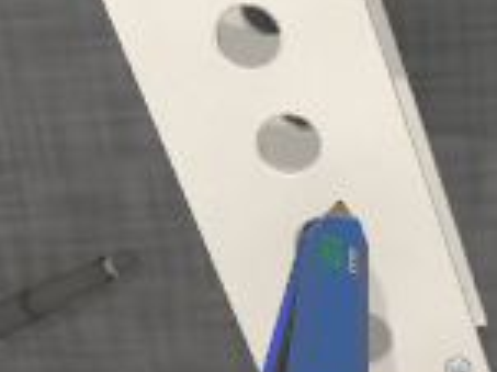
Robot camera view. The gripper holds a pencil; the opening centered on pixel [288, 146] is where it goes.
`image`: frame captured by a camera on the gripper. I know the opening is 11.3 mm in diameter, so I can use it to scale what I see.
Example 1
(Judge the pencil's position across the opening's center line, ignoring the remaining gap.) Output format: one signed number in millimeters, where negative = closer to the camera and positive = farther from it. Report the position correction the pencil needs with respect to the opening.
-4.5
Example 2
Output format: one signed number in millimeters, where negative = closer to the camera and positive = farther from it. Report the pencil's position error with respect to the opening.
4.5
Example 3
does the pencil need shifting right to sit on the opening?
no
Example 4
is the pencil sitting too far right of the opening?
yes
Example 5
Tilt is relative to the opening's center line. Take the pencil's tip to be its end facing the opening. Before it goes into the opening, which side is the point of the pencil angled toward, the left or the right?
It's angled toward the left.
